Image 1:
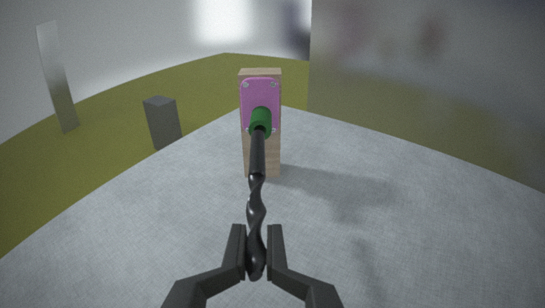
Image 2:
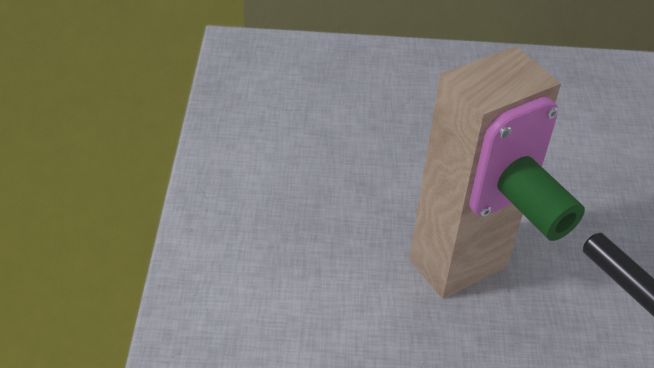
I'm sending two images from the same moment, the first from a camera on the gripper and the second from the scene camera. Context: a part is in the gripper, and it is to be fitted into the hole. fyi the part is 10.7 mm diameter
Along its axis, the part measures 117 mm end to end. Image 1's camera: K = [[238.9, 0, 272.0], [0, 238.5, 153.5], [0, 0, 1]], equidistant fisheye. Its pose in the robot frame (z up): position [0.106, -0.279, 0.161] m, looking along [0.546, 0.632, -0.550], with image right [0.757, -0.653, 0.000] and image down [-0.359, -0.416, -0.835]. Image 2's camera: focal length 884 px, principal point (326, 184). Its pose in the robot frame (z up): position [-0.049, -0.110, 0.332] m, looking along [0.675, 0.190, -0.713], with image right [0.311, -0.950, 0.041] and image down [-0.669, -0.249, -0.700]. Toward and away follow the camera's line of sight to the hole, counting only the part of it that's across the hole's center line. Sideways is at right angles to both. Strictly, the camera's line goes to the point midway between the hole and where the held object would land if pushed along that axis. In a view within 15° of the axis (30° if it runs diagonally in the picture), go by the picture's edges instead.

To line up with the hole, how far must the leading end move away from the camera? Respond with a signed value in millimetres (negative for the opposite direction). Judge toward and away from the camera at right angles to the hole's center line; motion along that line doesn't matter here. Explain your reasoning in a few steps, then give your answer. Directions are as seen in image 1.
Image 1: leading end at (257, 135), hole at (260, 130)
Image 2: leading end at (591, 241), hole at (565, 222)
Let g be the gap along the axis, d the offset away from image 1's camera, and s the offset to the right in image 1
s ≈ -1.3 mm
In image 1 it looks 3.6 mm out along the axis: 0.47 g + 0.88 d + 0.01 s = 3.6
In image 2 it looks 11.8 mm out along the axis: 0.92 g + 0.28 d + 0.29 s = 11.8
Solving: g = 14.3 mm, d = -3.5 mm
Answer: 3.5

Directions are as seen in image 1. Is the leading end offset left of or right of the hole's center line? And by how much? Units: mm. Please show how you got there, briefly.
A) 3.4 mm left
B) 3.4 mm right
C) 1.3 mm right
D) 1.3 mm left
Leading end at (257, 135), hole at (260, 130)
Gap along the axis ≈ 14.4 mm
Pushed straight in, it lands at (258, 126)
Its miss has a component of 1.6 px left
Scale that way ≈ 1.2 px/mm
Offset = 1.6 / 1.2 = 1.3 mm
Answer: D

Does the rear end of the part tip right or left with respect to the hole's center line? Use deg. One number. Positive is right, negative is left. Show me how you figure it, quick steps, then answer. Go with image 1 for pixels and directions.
Leading end at (257, 135)
50 mm back along its center line: (256, 174)
If it were straight, that would be at (253, 175)
The difference has a component of 3.2 px right
At about 1.66 px/mm, that's 3.2 / 1.66 = 1.9 mm
Its rear end leans asin(1.9 / 50) = 2° that way, so its leading end points left
Answer: 2

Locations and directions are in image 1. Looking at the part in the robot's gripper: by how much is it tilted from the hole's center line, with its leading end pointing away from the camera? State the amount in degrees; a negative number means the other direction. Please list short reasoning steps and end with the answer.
If it were straight, the part would be seen about 29° from end-on
It's seen about 29° from end-on
Its rear end leans 29 - 29 = 0°
Answer: 0
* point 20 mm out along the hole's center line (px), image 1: (258, 142)
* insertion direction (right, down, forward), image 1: [0.00, -0.55, 0.84]
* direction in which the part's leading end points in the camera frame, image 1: [-0.04, -0.55, 0.84]
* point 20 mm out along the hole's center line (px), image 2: (600, 256)
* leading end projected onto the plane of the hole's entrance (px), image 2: (566, 217)
